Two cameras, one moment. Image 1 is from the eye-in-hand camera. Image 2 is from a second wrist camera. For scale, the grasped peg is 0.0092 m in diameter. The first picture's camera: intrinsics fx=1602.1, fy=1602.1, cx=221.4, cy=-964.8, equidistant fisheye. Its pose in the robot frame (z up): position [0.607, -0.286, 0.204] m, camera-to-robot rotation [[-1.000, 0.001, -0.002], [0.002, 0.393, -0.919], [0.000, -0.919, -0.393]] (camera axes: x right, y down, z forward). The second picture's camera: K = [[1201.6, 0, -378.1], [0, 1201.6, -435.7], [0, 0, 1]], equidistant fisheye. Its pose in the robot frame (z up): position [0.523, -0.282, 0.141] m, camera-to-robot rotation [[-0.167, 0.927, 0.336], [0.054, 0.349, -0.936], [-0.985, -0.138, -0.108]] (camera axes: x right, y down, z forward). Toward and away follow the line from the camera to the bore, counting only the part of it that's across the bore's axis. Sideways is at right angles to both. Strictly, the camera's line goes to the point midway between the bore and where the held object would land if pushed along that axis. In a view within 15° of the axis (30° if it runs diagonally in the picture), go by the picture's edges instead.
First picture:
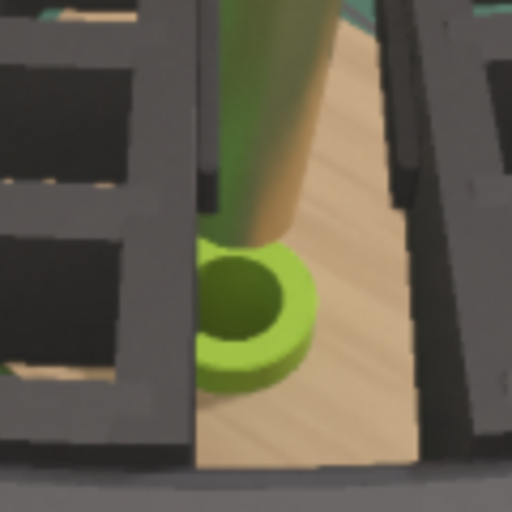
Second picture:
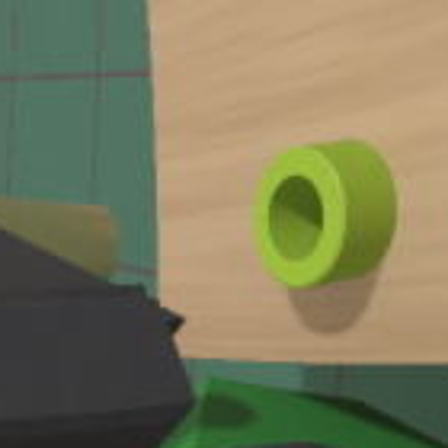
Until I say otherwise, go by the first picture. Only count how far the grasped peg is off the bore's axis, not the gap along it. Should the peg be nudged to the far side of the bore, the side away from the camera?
Yes
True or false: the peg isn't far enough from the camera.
True
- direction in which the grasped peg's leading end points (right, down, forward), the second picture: [0.97, 0.25, 0.03]
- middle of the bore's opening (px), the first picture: (232, 298)
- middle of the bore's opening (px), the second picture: (295, 218)
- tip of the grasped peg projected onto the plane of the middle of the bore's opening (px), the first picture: (236, 313)
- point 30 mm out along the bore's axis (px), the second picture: (50, 245)
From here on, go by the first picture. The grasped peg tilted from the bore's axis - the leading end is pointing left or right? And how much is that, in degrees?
left, 4°
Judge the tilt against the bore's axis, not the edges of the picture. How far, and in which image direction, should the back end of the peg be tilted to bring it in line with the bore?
4° to the left
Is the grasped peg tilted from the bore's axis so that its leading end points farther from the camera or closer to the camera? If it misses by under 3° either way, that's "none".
closer
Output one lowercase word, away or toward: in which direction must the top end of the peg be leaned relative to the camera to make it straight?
toward
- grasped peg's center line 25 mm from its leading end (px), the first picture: (270, 27)
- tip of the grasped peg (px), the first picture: (239, 203)
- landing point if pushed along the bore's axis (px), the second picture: (303, 226)
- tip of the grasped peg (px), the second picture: (92, 253)
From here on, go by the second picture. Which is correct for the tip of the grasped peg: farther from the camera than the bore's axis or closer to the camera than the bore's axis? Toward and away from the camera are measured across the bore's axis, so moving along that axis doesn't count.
closer
